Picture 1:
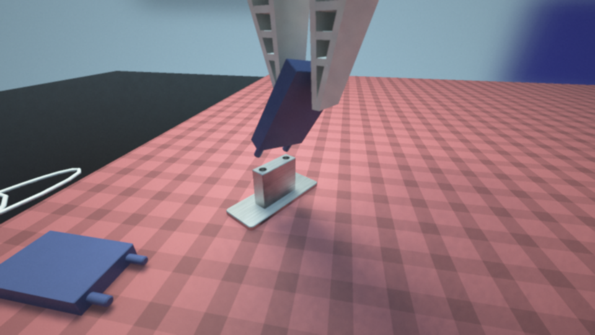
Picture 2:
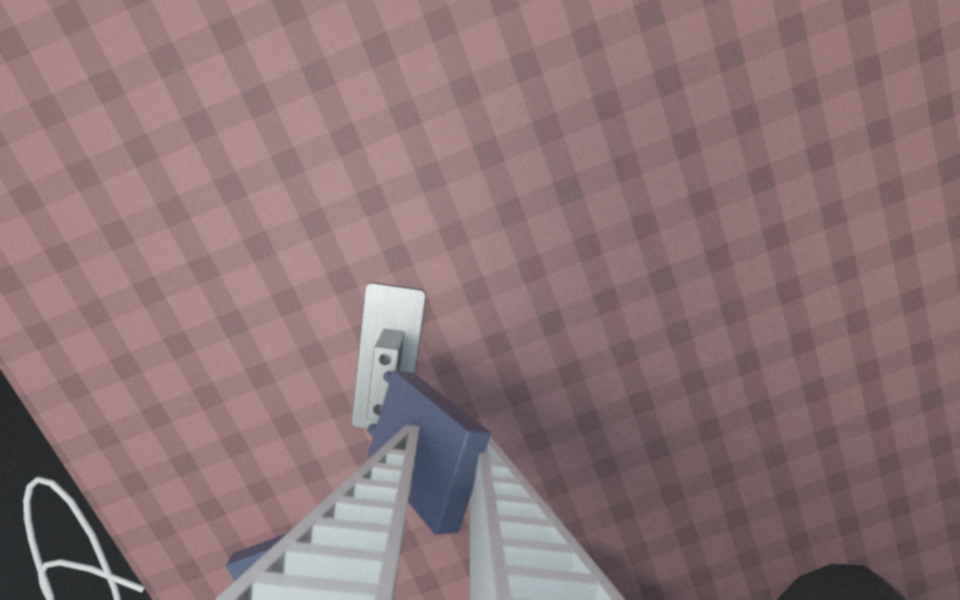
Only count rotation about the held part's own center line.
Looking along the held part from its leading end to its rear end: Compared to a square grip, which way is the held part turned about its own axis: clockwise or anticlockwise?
Anticlockwise
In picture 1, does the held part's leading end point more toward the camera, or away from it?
Away
